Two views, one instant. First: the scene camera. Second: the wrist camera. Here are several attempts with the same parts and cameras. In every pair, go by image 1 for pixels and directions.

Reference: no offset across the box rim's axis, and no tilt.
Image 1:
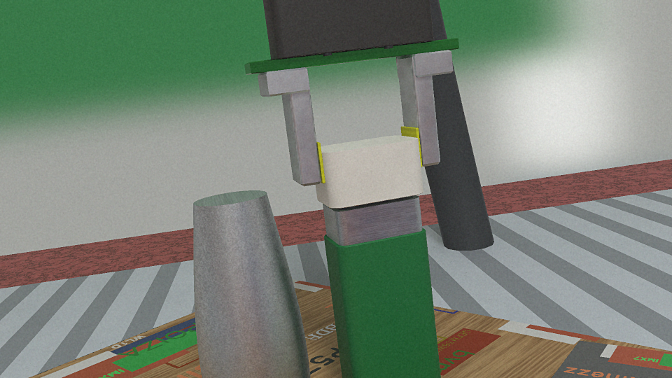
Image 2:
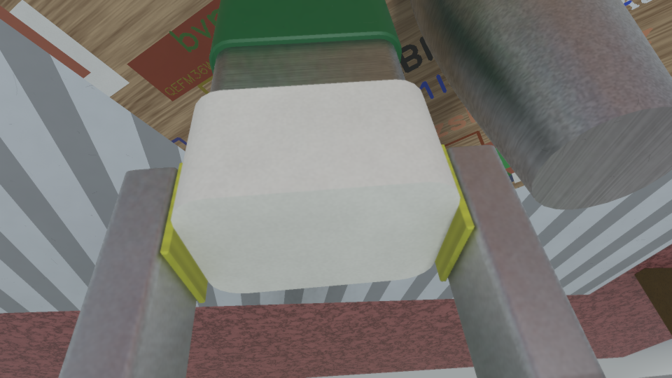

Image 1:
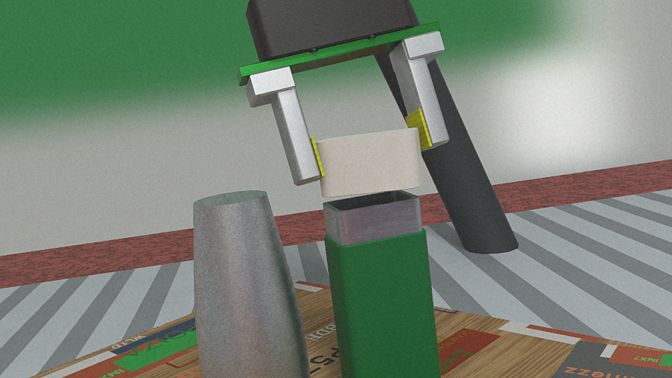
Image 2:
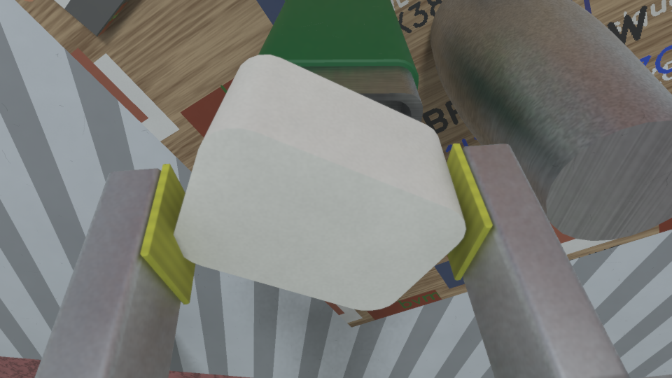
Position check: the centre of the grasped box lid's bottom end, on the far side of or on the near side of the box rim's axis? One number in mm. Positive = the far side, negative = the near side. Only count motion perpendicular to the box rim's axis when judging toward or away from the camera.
-2.5

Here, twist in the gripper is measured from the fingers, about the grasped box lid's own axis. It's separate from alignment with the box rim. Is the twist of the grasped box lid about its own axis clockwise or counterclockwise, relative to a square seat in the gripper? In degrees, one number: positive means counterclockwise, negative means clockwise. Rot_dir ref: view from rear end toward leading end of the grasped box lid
-27

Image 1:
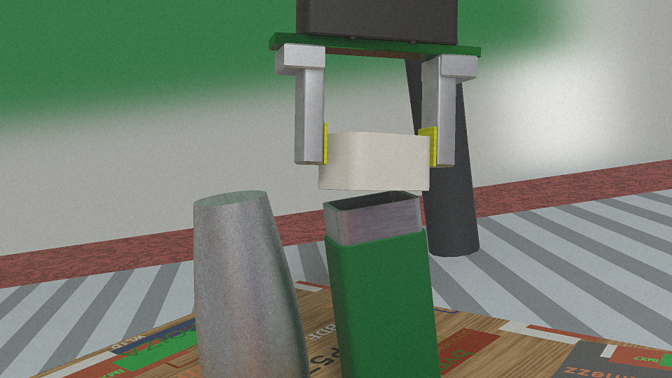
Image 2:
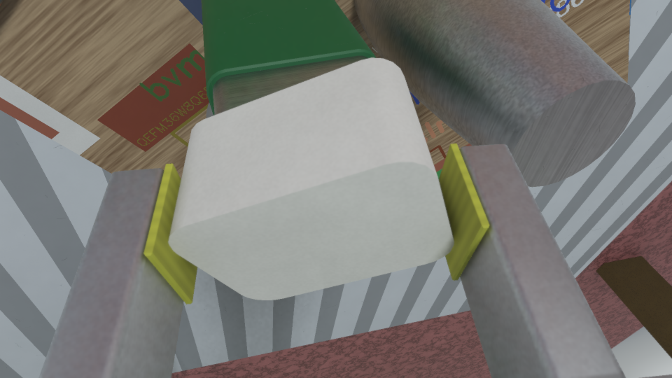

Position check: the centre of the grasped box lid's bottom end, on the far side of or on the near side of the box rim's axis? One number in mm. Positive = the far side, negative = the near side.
-6.6

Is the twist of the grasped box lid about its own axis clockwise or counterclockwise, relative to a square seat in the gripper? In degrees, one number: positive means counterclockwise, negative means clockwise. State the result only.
+20

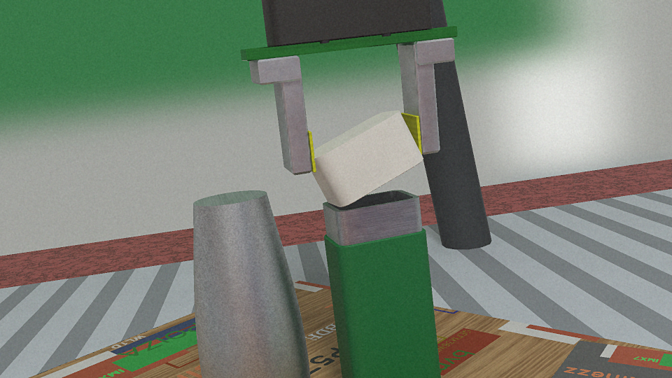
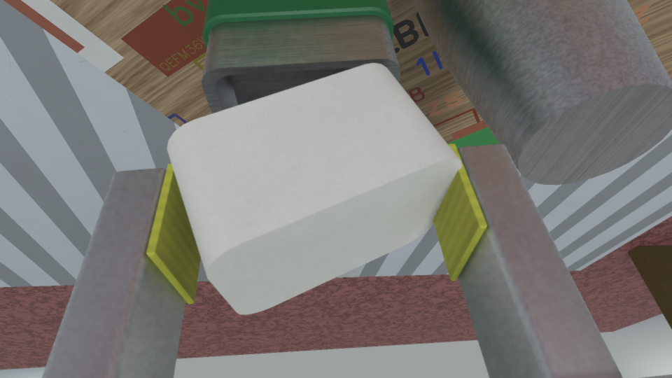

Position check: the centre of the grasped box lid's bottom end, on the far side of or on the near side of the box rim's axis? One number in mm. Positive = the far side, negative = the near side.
+1.6

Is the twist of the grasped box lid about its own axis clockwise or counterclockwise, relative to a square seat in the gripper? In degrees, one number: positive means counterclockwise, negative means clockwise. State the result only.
-1

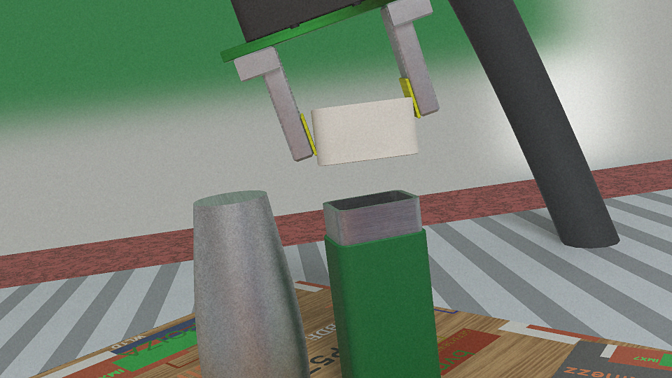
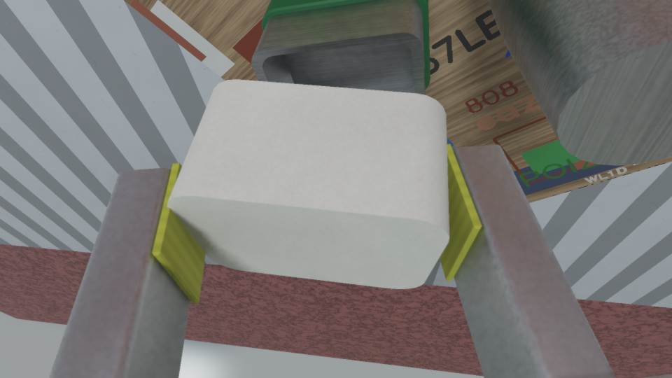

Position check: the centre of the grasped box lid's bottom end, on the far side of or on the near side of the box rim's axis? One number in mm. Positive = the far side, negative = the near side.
-3.2

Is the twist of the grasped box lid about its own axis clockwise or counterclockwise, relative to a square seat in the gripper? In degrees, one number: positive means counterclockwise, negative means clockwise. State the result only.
+1

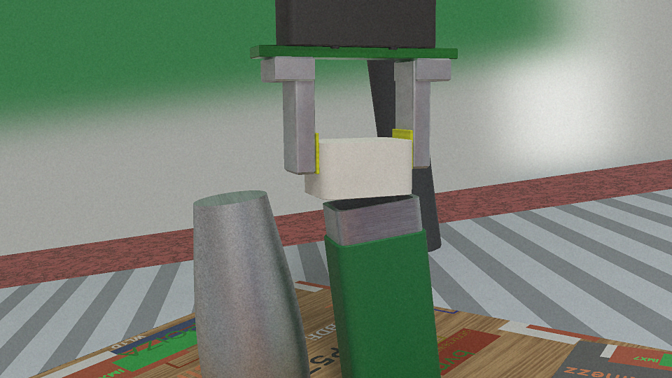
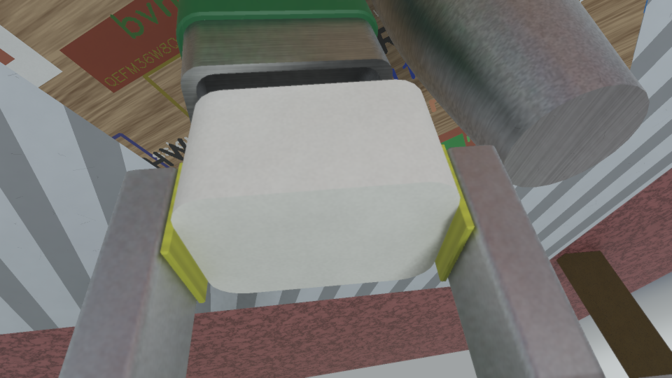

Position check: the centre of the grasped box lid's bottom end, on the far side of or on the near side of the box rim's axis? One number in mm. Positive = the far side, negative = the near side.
+3.9

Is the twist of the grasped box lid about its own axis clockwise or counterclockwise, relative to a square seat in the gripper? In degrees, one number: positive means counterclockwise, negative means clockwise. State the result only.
0
